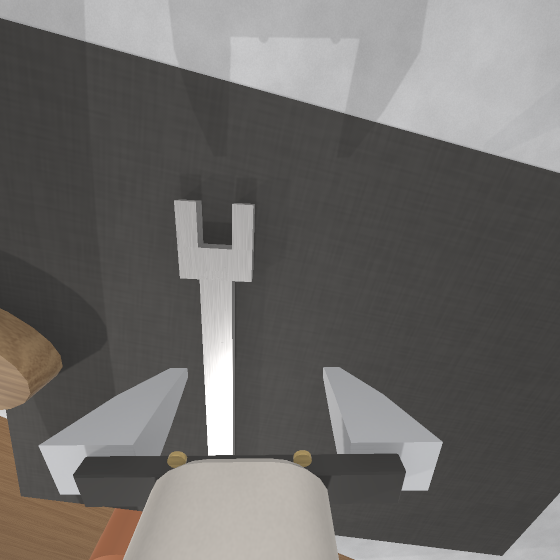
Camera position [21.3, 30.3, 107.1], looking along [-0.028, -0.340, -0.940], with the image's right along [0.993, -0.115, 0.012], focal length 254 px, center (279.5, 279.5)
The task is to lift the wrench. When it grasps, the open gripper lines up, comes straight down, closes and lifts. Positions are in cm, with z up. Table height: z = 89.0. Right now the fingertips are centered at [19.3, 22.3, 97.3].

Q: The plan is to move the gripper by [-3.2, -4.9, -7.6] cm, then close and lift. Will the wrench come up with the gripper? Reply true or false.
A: true

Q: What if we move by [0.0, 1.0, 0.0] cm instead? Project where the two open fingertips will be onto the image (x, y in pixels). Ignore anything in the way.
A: [182, 353] and [321, 352]

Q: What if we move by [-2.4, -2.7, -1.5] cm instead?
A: [165, 396] and [278, 395]
